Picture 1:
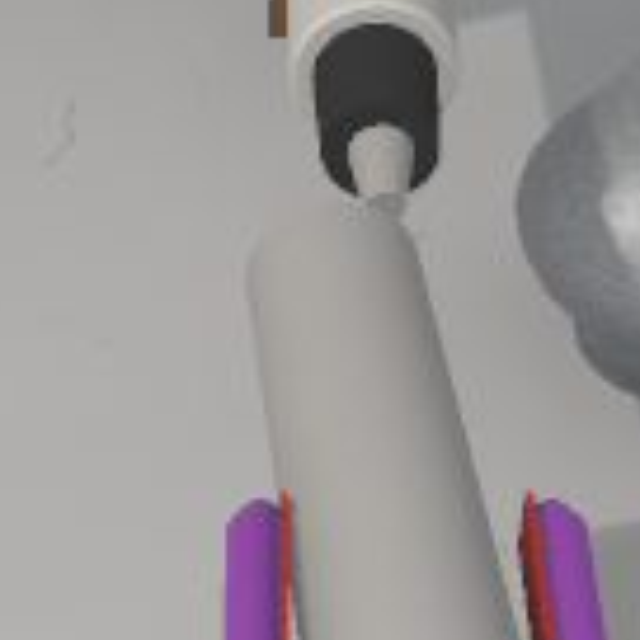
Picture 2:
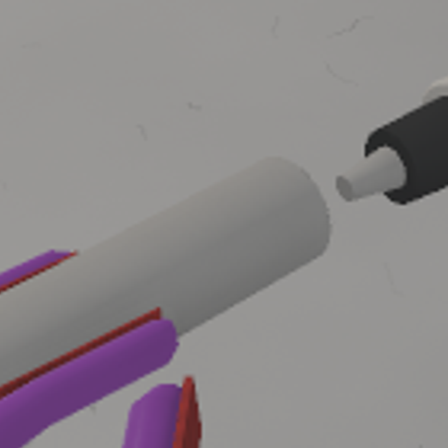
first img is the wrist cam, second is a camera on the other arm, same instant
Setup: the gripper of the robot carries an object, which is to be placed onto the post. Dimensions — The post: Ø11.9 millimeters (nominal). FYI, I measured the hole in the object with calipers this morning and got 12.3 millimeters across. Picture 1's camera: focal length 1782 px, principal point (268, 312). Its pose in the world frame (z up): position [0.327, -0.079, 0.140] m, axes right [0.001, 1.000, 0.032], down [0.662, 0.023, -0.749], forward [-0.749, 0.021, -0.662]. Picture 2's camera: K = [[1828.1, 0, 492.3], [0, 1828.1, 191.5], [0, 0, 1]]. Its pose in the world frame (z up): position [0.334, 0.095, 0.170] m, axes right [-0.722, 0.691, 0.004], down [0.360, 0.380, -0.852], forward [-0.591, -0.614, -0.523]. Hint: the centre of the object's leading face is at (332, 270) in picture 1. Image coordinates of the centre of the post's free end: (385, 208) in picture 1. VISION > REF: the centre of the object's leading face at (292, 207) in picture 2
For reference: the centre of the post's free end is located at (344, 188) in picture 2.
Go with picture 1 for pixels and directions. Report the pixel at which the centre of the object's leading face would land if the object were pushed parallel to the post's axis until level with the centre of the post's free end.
(330, 231)
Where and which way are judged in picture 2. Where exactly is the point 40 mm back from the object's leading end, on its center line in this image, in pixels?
(46, 341)
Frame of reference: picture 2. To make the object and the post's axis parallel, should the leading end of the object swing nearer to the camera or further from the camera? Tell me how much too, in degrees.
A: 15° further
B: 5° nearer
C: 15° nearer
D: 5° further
B
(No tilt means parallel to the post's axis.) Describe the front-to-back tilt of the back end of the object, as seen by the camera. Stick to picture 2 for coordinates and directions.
Leaning toward the camera
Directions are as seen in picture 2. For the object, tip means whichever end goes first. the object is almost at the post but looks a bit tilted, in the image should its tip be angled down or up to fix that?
its tip should be angled down.
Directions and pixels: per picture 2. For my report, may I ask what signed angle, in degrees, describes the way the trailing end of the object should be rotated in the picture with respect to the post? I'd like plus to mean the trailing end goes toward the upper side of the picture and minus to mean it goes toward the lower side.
+3°
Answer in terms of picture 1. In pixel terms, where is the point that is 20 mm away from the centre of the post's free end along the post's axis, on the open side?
(398, 367)
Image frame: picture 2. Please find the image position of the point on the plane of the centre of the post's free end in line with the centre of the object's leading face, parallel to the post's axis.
(323, 193)
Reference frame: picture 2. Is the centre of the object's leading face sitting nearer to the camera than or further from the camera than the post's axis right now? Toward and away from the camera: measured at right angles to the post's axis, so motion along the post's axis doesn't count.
further
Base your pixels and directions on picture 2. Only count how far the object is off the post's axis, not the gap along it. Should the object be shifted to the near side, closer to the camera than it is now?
Yes
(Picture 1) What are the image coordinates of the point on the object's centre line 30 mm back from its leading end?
(386, 534)
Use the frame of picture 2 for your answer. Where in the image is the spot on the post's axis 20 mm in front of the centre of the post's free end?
(220, 246)
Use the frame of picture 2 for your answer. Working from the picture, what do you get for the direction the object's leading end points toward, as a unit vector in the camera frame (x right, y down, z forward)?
[0.65, -0.39, 0.66]
